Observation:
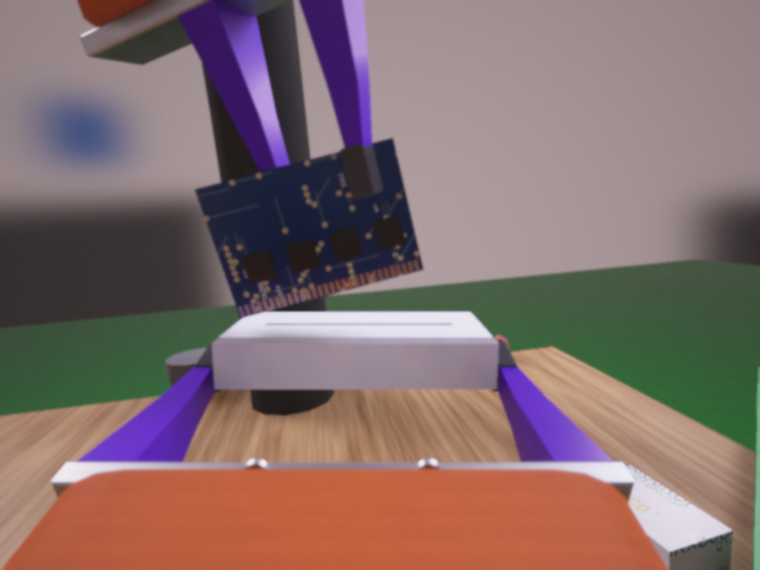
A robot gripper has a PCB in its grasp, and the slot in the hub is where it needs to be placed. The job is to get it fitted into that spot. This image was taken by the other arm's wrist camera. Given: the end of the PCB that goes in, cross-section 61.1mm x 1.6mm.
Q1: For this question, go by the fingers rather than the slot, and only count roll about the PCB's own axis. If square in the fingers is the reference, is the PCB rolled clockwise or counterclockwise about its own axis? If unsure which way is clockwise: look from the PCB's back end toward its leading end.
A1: counterclockwise
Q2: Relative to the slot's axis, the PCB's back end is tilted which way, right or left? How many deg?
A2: left, 15°
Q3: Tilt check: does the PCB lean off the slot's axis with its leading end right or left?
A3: right
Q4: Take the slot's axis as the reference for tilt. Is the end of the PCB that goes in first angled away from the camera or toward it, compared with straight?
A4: away
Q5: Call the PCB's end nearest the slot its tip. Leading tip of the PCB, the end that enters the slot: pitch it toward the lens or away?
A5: Toward the lens
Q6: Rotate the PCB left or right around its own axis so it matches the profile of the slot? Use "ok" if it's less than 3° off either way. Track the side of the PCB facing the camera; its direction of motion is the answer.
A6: left
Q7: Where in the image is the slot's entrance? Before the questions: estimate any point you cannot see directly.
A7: [358, 324]
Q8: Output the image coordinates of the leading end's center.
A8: [332, 293]
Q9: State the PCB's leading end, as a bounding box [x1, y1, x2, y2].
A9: [243, 269, 420, 318]
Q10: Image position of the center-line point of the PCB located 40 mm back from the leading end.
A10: [296, 170]
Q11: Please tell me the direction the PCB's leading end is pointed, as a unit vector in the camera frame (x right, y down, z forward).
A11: [0.24, 0.94, 0.26]
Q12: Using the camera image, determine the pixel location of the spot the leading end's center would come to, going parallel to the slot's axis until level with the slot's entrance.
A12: [333, 327]
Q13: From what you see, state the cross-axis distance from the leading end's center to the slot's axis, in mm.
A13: 9 mm
